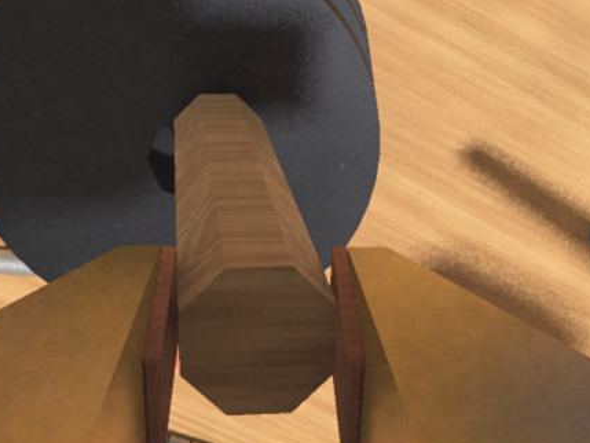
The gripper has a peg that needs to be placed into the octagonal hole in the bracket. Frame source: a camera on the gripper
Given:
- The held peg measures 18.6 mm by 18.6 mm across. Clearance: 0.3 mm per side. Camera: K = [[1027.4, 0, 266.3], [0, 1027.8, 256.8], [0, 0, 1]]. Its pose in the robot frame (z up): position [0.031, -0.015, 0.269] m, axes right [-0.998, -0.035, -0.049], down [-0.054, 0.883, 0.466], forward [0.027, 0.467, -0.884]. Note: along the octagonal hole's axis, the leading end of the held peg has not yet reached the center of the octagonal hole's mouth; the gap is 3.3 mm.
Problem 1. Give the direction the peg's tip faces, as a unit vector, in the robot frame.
[0.13, 0.15, -0.98]
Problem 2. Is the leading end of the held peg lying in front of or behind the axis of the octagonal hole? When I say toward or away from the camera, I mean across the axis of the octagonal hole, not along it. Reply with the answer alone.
in front
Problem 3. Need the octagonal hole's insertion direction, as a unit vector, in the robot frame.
[0.00, 0.00, -1.00]
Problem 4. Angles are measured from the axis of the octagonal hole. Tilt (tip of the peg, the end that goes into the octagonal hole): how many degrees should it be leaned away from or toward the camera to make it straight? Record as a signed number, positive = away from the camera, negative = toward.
-10°
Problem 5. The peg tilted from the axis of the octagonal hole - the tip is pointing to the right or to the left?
left
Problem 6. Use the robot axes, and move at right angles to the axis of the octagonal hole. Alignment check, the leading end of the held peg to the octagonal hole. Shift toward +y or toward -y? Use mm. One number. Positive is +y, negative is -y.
7.1
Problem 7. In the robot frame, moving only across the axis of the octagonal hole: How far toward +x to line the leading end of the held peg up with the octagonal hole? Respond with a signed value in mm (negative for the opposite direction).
5.6
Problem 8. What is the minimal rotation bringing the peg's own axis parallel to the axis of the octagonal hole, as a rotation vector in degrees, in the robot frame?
[-9, 8, 0]
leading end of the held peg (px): (217, 137)
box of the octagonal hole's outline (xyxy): [148, 118, 238, 201]
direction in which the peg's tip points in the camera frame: [-0.09, -0.33, 0.94]
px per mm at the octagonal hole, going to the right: 4.5
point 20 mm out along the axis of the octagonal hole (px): (182, 198)
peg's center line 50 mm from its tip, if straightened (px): (191, 242)
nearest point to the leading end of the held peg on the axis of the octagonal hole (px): (191, 166)
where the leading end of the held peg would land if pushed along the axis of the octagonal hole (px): (219, 131)
